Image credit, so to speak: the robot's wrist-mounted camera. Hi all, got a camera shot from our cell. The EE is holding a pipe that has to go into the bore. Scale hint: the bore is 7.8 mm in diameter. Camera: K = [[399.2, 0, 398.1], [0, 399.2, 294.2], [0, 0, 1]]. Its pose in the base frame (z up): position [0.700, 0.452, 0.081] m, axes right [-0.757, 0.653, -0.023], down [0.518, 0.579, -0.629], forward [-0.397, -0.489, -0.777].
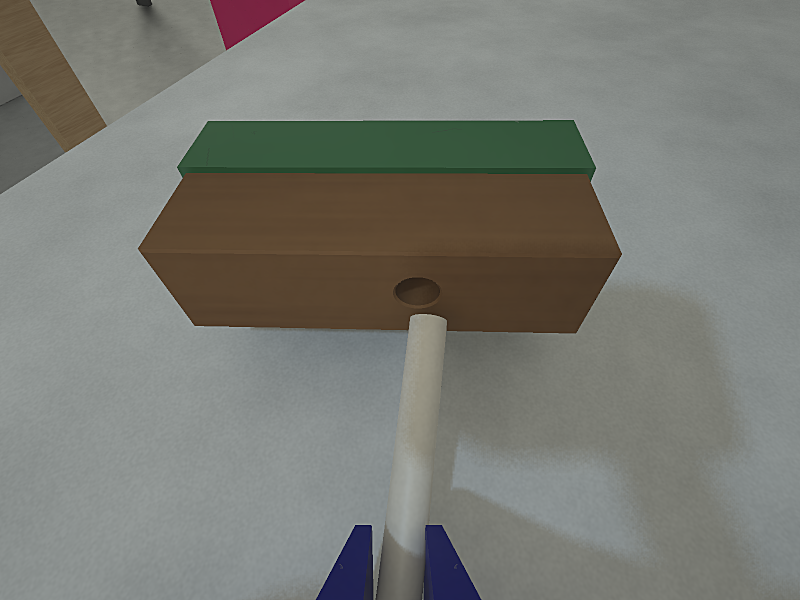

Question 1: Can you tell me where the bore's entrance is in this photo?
(417, 293)
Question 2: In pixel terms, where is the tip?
(428, 320)
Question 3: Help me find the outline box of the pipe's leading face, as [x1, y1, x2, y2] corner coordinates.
[410, 314, 447, 325]
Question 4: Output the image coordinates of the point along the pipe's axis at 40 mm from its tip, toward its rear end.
(400, 580)
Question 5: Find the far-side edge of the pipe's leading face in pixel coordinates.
(428, 325)
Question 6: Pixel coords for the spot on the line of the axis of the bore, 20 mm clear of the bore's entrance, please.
(416, 401)
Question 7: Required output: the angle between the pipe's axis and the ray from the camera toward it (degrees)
73°
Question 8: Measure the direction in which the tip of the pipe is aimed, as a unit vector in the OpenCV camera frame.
[0.13, -0.93, 0.34]
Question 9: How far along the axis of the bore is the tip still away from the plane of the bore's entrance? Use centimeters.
0.2 cm
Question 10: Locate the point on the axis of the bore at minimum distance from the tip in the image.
(417, 303)
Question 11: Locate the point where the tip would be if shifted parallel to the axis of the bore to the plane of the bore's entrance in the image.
(428, 309)
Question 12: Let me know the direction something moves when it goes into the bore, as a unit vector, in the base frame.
[-0.68, -0.73, 0.00]
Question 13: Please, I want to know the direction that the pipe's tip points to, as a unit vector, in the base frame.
[-0.71, -0.62, 0.32]
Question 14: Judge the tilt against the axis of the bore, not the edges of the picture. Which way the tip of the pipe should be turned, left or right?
It should be turned to the left.
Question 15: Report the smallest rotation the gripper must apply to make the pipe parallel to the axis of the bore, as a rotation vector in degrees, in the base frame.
[14, -13, 6]
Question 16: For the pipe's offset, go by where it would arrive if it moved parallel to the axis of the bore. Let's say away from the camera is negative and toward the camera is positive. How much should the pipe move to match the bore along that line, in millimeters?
+5 mm
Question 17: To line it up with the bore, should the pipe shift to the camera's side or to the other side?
the camera's side
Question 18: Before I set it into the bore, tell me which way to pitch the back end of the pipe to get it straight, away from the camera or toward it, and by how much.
Toward the camera by 19°
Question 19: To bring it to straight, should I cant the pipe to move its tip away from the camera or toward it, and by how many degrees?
Tip away from the camera, 19°
